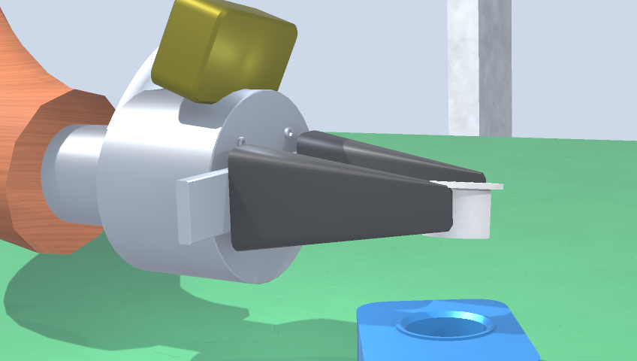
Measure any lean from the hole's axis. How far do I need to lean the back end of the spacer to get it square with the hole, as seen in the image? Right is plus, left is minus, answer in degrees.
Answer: -3°

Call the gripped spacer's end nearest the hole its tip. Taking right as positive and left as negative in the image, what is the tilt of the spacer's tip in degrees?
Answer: -3°

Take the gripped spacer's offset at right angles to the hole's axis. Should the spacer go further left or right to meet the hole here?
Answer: left

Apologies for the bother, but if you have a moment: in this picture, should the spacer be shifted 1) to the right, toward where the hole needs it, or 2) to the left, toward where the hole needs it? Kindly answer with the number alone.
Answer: 2

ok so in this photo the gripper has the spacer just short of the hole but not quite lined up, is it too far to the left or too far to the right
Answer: too far to the right

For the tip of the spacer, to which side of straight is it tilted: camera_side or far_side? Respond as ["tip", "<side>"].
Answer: ["tip", "camera_side"]

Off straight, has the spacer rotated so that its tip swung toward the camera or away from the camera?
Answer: Toward the camera
